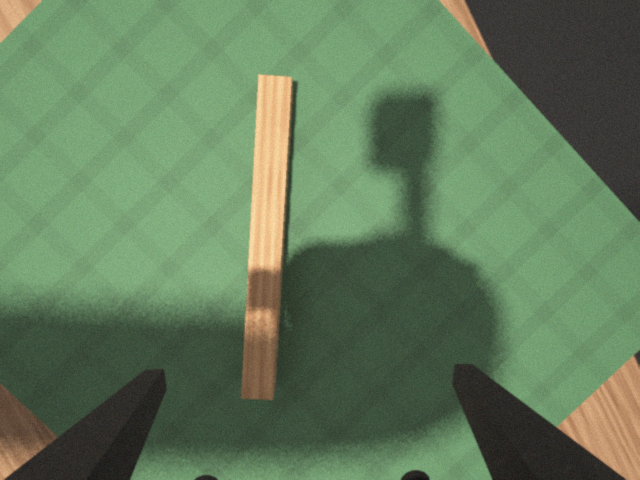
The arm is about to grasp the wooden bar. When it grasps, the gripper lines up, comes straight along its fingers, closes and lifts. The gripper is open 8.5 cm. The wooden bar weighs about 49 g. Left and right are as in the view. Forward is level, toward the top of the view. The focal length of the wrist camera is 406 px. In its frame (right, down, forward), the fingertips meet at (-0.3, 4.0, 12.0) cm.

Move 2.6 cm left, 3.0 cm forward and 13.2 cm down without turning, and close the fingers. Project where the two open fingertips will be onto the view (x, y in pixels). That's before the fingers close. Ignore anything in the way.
(198, 244) and (336, 242)

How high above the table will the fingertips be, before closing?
1.8 cm

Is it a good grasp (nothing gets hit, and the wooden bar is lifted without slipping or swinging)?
Yes

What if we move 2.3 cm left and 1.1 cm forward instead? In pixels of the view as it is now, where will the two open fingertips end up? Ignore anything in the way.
(84, 342) and (376, 337)

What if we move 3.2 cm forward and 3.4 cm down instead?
(195, 256) and (421, 253)

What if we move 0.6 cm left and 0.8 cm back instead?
(145, 405) and (432, 399)

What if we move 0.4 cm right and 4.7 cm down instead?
(216, 332) and (423, 329)

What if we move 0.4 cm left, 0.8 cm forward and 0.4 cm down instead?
(157, 347) and (436, 343)

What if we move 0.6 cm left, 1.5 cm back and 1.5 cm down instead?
(162, 406) and (417, 401)

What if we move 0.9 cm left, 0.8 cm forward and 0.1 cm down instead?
(134, 352) and (422, 348)
